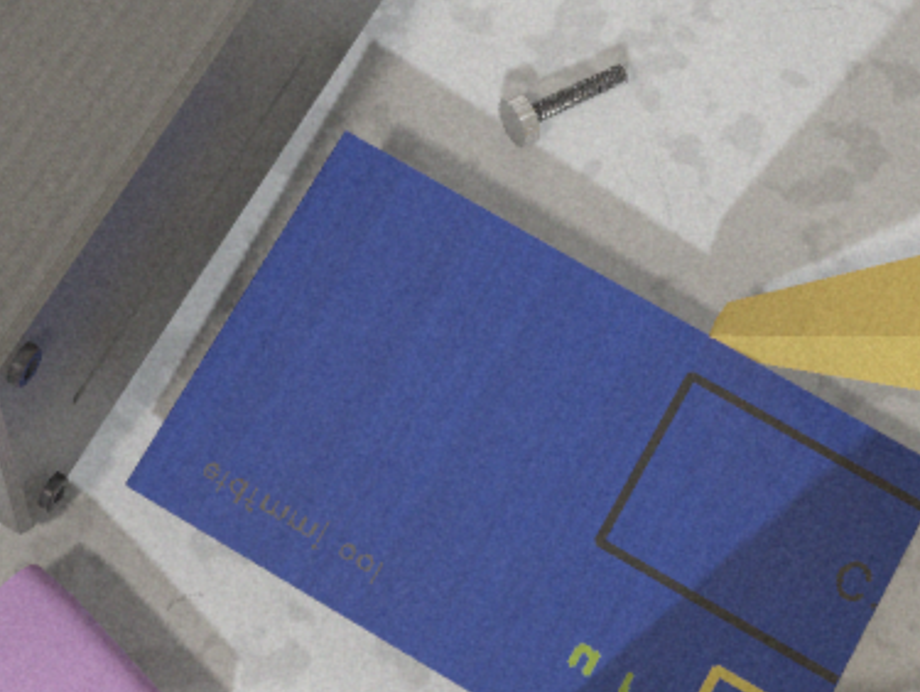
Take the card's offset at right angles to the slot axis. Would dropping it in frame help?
No
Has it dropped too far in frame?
Yes
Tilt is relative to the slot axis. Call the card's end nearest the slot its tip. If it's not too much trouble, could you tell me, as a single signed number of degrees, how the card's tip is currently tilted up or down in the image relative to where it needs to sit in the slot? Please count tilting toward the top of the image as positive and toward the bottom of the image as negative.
+2°
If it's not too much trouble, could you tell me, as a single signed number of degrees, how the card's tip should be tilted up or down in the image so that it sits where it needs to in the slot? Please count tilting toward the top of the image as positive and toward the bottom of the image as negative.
-2°
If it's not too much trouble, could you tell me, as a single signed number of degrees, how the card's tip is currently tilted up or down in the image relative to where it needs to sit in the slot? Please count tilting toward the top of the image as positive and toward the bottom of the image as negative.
+2°
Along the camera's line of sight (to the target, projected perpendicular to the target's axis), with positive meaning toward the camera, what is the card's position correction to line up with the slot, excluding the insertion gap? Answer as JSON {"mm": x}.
{"mm": 7.0}
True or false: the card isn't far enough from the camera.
False
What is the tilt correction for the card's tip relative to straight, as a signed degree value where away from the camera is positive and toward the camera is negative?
+5°
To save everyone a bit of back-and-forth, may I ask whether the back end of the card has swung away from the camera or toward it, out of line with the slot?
Away
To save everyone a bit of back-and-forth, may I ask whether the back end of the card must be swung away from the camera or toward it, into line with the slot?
Toward
